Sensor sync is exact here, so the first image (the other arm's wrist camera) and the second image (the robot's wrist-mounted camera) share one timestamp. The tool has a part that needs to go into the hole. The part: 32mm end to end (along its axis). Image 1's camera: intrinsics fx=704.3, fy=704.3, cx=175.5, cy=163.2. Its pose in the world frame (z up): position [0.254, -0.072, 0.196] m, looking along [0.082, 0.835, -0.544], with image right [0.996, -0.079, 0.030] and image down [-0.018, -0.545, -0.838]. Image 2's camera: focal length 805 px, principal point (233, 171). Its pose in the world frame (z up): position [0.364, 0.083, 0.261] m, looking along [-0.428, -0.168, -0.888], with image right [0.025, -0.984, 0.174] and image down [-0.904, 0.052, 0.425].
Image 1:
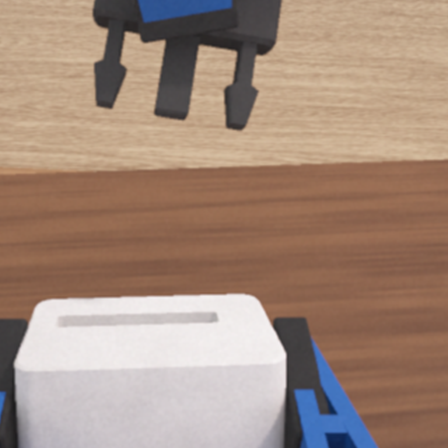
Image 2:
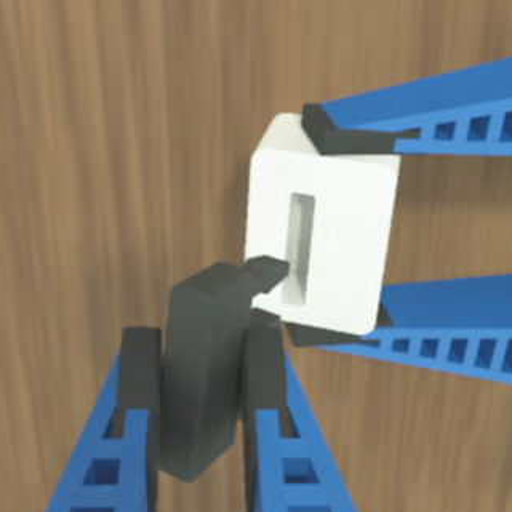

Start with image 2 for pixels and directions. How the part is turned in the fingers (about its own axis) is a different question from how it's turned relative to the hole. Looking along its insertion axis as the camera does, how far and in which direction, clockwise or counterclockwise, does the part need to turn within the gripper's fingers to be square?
It needs to turn 7° counterclockwise in the fingers.

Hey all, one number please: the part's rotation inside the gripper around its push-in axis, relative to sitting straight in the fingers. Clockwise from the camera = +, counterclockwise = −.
7°

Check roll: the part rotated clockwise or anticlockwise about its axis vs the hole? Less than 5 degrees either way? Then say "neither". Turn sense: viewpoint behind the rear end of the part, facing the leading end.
neither

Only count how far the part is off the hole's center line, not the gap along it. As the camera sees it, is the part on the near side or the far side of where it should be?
the near side

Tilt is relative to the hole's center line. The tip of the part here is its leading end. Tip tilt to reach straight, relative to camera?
7° toward the camera.

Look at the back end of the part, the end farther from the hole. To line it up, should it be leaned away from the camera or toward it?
Away

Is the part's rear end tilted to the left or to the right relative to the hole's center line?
left

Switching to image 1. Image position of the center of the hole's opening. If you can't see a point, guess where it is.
(137, 319)

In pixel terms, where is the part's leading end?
(170, 115)

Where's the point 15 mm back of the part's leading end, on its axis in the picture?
(181, 44)

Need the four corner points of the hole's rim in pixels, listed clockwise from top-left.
(58, 315), (216, 311), (220, 322), (54, 327)

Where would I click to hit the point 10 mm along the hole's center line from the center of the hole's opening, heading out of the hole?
(137, 272)

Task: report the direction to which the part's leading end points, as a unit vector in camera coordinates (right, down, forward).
[-0.15, 0.98, -0.16]

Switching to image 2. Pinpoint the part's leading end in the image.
(267, 324)

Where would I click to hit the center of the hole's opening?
(297, 251)

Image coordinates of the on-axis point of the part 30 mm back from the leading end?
(186, 383)

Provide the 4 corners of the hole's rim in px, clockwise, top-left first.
(290, 191), (316, 195), (305, 307), (280, 303)

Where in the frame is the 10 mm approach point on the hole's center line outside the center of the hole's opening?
(290, 271)

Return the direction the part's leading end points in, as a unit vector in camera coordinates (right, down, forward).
[0.51, -0.18, 0.84]

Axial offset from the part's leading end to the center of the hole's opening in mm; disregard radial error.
42 mm

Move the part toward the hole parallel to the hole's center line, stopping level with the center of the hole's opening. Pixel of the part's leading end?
(302, 228)

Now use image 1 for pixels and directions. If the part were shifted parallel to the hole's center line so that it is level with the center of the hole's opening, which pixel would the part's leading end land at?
(171, 319)

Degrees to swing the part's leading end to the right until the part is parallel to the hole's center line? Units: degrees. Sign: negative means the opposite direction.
10

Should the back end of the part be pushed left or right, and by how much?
Left, 10°
